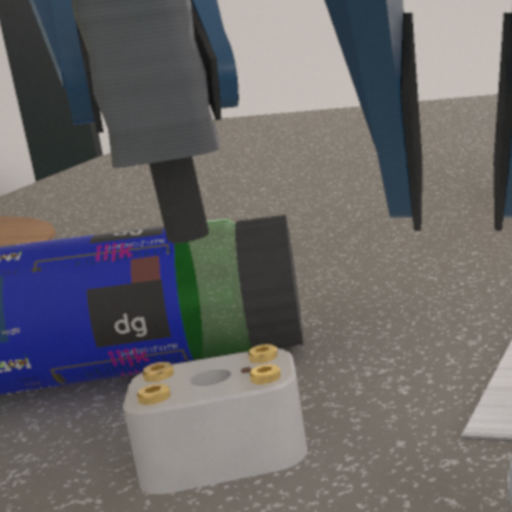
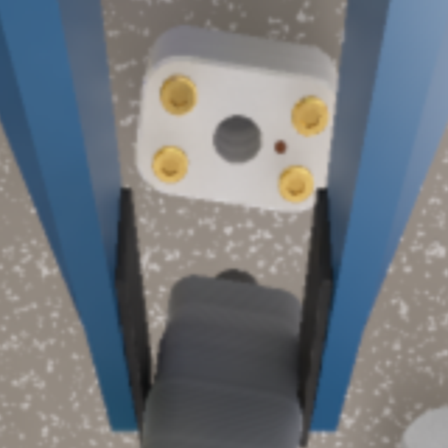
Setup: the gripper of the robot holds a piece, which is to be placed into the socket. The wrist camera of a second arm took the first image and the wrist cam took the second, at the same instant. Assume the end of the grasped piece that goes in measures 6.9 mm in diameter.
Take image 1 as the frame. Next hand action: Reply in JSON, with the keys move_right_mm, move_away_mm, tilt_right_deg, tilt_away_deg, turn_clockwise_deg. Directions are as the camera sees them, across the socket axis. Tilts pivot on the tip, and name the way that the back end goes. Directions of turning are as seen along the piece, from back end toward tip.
{"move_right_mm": -0.5, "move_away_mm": 9.8, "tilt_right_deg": 3, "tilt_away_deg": 0, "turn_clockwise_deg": 0}
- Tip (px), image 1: (188, 237)
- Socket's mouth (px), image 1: (210, 377)
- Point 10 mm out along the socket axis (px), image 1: (201, 327)
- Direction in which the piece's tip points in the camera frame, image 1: [0.13, 0.95, 0.29]
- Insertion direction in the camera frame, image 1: [0.09, 0.96, 0.27]
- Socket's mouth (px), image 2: (237, 140)
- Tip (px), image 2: (234, 291)
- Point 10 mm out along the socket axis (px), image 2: (237, 165)
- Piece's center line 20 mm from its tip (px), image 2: (225, 372)
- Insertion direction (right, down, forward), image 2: [0.01, -0.63, 0.78]
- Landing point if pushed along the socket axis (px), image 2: (236, 201)
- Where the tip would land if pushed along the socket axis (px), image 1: (217, 396)
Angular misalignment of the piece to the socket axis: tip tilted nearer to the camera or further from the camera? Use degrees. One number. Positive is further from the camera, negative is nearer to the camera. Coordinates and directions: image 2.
0
